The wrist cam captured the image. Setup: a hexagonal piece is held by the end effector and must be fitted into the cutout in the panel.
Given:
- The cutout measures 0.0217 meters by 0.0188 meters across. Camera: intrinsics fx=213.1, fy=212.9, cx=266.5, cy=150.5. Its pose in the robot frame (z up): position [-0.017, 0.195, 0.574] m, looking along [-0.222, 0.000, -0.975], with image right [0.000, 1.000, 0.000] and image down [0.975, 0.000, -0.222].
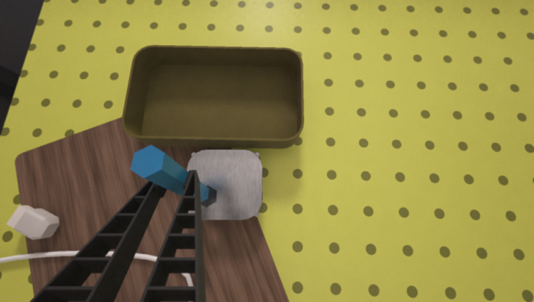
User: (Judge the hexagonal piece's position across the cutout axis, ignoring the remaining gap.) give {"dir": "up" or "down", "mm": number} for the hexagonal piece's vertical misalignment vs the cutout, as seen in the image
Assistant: {"dir": "up", "mm": 2.0}
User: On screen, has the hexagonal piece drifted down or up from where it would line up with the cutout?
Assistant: Up
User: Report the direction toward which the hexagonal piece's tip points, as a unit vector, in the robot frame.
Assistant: [0.16, 0.01, -0.99]
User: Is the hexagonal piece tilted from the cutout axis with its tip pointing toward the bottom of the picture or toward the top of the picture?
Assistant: down
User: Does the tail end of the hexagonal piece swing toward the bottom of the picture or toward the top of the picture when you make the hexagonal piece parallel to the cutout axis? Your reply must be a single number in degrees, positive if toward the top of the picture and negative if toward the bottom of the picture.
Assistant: -9
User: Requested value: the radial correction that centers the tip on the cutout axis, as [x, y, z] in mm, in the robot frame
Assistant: [2.5, 6.4, 0.0]
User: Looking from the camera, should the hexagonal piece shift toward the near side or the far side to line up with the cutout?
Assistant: Near side
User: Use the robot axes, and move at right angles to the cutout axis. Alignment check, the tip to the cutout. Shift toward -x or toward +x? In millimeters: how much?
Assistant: 2.5 mm +x
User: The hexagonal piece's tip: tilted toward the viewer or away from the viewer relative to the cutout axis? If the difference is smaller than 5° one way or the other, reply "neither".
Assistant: neither
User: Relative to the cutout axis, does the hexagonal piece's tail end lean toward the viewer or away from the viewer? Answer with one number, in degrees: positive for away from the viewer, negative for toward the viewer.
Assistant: 1
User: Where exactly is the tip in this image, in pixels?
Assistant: [199, 193]
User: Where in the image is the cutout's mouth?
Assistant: [206, 196]
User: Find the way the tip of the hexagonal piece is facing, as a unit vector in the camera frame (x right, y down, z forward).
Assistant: [0.01, 0.37, 0.93]
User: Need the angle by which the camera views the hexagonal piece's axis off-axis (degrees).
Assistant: 20
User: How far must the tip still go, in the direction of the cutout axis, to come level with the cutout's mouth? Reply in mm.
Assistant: Hard to tell at this size: about 0 to 23 mm. A closer look would settle it.
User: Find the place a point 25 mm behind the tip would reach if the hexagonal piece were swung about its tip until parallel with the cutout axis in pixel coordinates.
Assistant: [190, 192]
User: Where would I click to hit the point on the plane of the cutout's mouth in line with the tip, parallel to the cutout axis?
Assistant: [200, 193]
